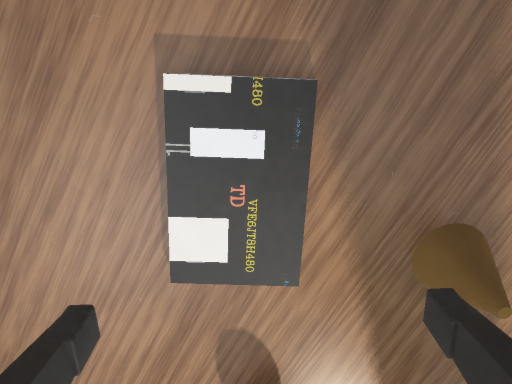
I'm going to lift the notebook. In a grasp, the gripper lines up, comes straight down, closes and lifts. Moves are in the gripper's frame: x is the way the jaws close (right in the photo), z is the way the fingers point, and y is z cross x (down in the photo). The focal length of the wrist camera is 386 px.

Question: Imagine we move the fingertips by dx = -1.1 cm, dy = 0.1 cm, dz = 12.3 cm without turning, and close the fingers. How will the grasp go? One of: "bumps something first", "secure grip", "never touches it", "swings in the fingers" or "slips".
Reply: secure grip
